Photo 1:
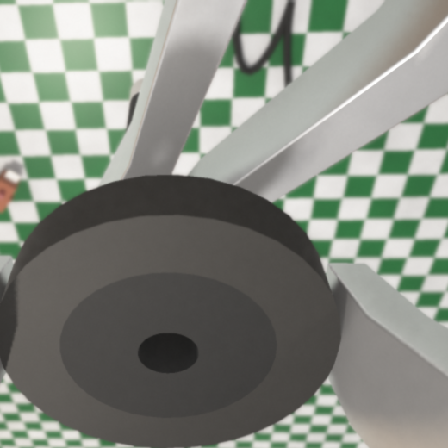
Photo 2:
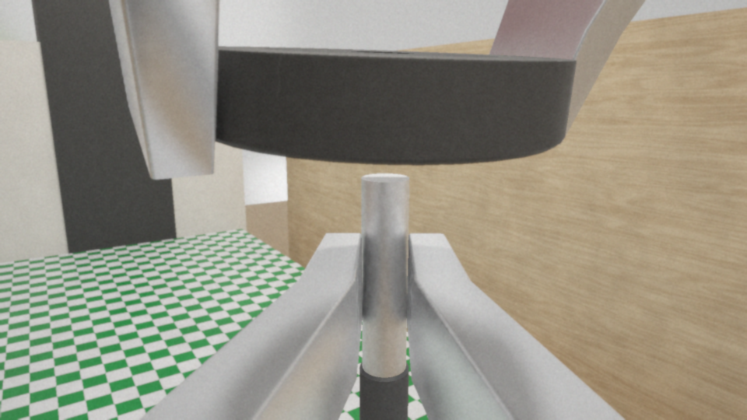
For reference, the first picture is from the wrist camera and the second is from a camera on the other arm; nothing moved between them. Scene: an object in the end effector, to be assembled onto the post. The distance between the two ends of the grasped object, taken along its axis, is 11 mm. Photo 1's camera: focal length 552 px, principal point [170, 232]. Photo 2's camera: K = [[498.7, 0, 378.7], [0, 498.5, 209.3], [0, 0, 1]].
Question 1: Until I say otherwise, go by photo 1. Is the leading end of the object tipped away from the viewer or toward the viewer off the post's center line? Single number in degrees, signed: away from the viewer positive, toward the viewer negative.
+5
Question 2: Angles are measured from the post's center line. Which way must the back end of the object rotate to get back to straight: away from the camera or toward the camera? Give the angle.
Away from the camera, 5°
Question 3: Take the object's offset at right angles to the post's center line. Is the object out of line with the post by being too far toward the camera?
Yes
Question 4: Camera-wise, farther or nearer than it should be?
Nearer
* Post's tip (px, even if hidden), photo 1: [127, 301]
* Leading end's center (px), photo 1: [168, 305]
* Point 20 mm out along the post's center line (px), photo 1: [119, 383]
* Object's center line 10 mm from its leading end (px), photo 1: [168, 347]
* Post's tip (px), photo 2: [385, 177]
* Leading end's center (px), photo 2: [379, 125]
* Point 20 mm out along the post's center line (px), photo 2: [386, 73]
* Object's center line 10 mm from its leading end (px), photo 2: [382, 61]
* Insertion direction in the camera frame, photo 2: [0.00, 0.97, 0.24]
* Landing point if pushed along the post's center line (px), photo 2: [379, 194]
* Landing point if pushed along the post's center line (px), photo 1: [169, 261]
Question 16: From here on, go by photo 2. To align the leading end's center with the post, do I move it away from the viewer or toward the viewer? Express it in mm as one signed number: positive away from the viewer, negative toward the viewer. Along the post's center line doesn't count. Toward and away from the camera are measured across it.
+15
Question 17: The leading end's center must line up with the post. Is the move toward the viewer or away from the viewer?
Away
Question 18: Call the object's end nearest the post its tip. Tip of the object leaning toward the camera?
No
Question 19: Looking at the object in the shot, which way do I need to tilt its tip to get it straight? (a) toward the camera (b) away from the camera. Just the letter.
a
